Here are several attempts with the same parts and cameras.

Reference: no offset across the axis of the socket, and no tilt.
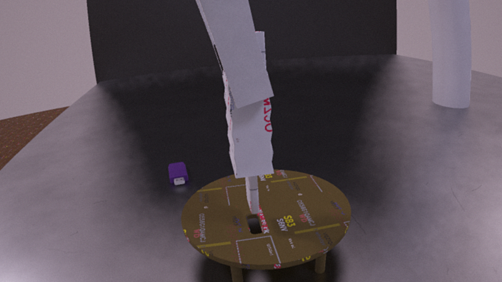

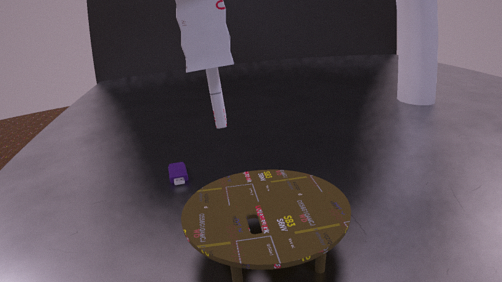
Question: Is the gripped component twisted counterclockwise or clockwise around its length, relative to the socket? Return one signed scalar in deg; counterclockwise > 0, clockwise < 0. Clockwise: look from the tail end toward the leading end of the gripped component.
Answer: -4

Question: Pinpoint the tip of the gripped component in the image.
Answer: (221, 122)

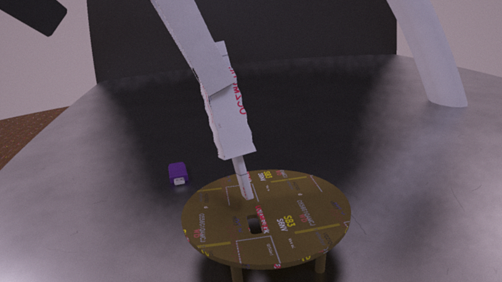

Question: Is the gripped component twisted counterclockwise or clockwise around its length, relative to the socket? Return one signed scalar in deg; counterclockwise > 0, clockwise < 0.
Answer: +6

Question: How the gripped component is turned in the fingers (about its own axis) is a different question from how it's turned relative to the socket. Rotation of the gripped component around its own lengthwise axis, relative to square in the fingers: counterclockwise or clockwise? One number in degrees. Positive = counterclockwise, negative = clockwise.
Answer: +6

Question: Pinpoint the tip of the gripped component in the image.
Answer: (248, 196)

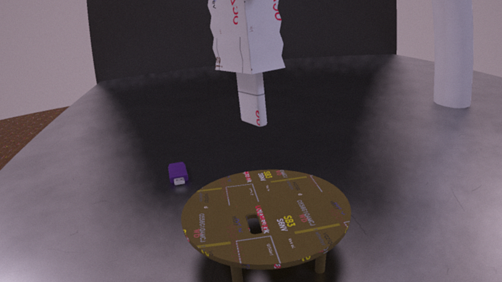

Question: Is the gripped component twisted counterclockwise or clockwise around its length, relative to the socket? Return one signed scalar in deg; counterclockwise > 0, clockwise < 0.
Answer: +25

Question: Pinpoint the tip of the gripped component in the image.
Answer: (253, 122)

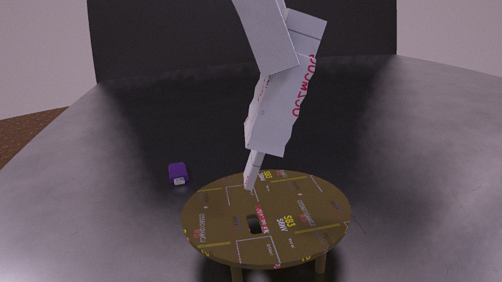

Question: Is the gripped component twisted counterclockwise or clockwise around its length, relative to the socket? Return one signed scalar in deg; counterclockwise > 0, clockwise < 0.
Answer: -6

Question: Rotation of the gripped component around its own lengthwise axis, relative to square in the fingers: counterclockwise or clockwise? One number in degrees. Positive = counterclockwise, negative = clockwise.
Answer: +18

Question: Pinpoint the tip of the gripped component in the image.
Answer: (247, 181)

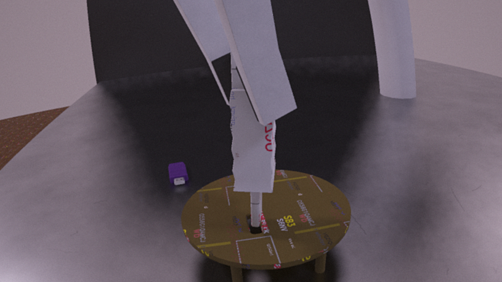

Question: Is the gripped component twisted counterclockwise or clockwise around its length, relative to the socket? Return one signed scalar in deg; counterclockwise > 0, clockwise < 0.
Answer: -16

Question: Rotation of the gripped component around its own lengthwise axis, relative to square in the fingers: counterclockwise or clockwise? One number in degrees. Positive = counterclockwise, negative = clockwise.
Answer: -29

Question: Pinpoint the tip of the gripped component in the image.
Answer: (256, 217)

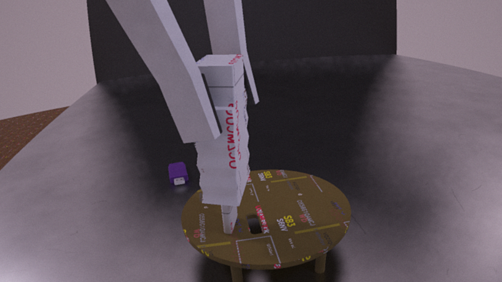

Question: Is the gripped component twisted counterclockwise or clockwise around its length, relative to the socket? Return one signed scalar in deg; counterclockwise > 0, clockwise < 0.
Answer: -19

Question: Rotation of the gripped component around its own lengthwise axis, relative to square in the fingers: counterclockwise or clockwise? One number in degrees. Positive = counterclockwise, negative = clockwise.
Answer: +13

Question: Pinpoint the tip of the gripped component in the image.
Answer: (231, 224)

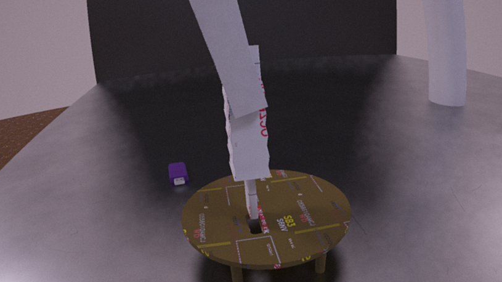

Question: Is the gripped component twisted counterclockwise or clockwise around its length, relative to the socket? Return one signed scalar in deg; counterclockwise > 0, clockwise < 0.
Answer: 0

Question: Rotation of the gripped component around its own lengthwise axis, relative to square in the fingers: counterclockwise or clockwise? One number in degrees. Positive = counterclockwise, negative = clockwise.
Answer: 0

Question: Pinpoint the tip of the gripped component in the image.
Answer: (252, 212)
